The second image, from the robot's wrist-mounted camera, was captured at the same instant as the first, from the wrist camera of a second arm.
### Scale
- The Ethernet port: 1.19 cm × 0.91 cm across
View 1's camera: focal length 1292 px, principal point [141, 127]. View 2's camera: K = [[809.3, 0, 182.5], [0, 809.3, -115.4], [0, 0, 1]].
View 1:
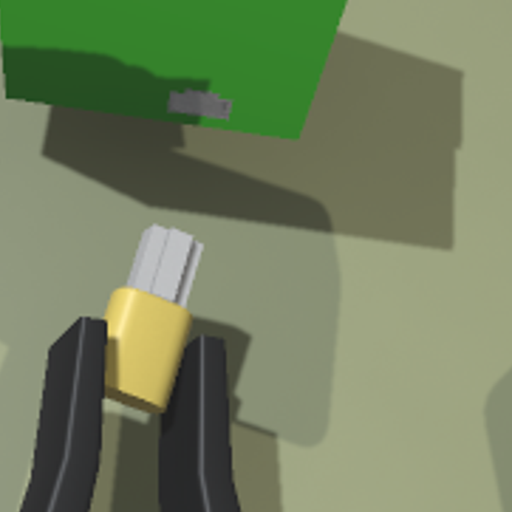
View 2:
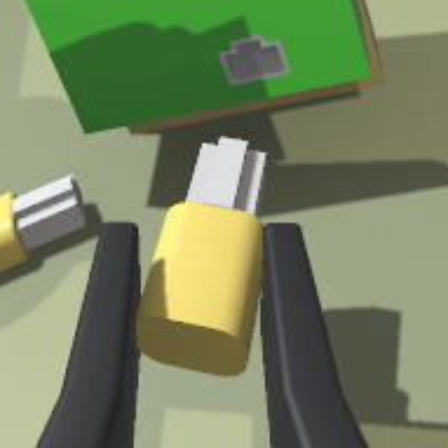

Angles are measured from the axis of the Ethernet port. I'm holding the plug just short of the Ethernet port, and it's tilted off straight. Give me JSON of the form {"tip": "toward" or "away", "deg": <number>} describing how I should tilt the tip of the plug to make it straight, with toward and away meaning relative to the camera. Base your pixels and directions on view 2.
{"tip": "away", "deg": 6.8}

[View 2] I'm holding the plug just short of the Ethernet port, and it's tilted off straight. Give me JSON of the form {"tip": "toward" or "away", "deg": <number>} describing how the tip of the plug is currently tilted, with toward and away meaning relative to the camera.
{"tip": "toward", "deg": 6.8}

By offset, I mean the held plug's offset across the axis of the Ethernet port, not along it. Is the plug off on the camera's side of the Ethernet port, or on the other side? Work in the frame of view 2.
the camera's side

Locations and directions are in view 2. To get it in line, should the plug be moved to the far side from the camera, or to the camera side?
To the far side from the camera, 2.2 mm.

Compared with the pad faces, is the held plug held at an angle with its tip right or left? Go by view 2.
right

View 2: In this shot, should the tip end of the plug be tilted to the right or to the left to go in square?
It should be tilted to the left.

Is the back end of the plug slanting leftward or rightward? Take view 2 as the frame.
It slants leftward.

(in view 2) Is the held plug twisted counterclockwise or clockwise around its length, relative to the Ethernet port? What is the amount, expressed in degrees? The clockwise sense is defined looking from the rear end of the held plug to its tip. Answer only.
clockwise, 17.5°

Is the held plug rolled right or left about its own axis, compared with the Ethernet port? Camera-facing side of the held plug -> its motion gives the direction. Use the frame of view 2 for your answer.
right
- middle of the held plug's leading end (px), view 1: [173, 237]
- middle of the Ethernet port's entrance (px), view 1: [199, 105]
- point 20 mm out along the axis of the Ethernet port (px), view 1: [189, 185]
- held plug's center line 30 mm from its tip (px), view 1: [131, 371]
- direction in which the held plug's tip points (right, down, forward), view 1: [0.29, -0.87, 0.39]
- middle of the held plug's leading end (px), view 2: [234, 159]
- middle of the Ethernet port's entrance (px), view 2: [254, 63]
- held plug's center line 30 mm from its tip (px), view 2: [198, 311]
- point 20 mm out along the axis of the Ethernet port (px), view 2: [251, 121]
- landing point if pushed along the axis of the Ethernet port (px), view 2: [242, 53]
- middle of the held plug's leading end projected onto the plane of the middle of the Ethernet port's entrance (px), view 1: [192, 98]

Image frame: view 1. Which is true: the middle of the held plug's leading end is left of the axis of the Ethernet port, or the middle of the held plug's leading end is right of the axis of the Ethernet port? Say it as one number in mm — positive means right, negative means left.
-1.9

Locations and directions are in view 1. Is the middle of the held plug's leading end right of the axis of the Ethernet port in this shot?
no
